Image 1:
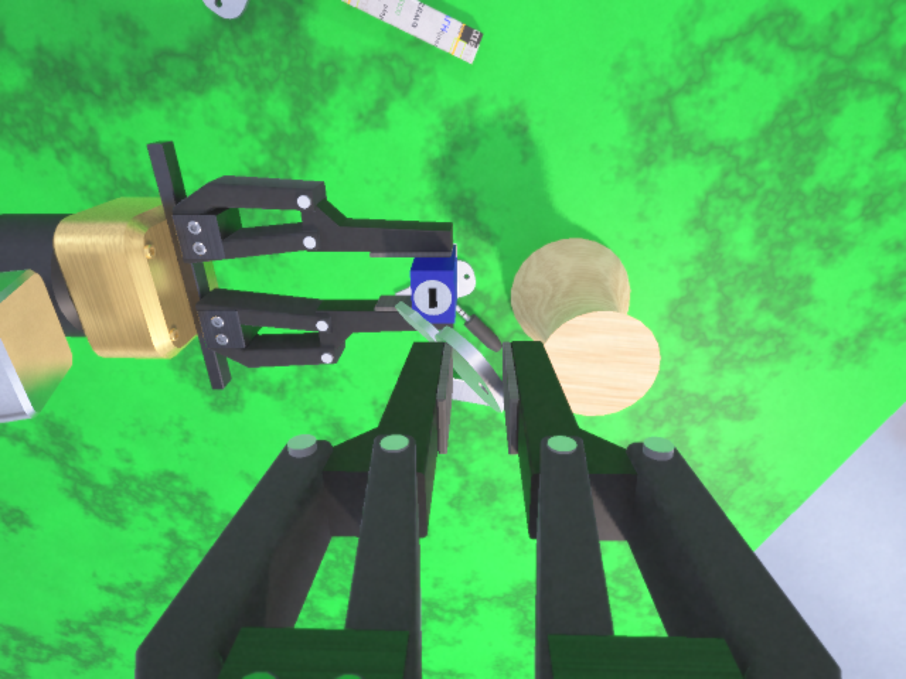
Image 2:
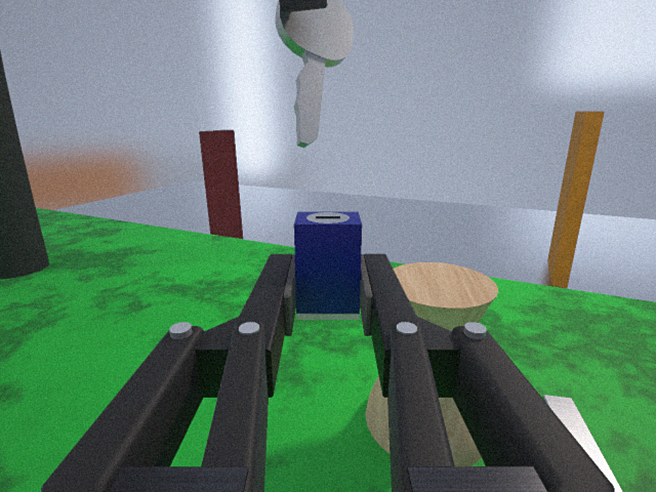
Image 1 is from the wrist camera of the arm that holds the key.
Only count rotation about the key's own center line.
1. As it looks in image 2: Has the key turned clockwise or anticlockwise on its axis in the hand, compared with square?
Clockwise

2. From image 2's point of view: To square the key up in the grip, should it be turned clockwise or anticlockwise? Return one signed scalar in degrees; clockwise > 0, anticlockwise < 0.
-24.6

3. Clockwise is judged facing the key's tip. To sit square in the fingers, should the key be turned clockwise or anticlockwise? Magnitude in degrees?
24.6° anticlockwise
